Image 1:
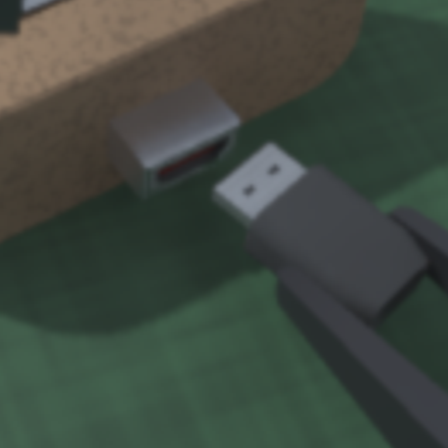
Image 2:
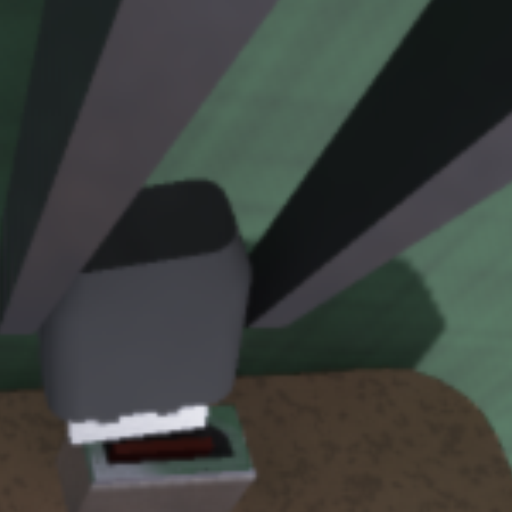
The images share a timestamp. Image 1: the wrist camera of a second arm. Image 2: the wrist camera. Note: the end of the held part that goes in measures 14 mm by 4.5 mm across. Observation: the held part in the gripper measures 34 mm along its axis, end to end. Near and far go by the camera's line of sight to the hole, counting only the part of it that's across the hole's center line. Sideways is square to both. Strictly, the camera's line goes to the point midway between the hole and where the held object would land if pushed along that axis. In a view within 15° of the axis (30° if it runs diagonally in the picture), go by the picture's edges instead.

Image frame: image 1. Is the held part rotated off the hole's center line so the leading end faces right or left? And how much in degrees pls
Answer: left, 11°
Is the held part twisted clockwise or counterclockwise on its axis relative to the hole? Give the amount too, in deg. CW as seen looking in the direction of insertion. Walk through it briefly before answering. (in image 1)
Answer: Across its leading end, its midline runs from x=211, y=196 to x=267, y=150
Matched to the hole, that would run from x=211, y=197 to x=267, y=149
So it's rolled about 2° clockwise
Answer: clockwise, 2°
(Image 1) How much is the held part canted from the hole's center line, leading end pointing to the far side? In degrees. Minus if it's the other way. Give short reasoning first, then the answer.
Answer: If it were straight, the held part would be seen about 64° from end-on
It's seen about 71° from end-on
Its tail end leans 71 - 64 = 7° to the far side, so its leading end points to the near side
Answer: -7
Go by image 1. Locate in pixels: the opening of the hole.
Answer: x=192, y=161
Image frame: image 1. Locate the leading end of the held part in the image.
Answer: x=240, y=173
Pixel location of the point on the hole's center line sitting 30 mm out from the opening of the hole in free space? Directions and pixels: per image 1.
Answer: x=300, y=293
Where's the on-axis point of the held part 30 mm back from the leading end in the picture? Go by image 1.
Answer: x=380, y=284
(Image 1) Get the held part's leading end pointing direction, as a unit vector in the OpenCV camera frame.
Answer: [-0.68, -0.57, 0.47]
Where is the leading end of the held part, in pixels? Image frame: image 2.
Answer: x=133, y=418
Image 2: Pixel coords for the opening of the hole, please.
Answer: x=165, y=442
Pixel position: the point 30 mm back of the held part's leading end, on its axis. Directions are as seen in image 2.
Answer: x=140, y=250
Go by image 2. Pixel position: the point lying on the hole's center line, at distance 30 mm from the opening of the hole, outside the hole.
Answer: x=254, y=282
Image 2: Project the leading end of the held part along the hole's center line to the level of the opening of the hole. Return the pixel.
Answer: x=119, y=446
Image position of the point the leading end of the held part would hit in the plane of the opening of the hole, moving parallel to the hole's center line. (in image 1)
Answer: x=218, y=148
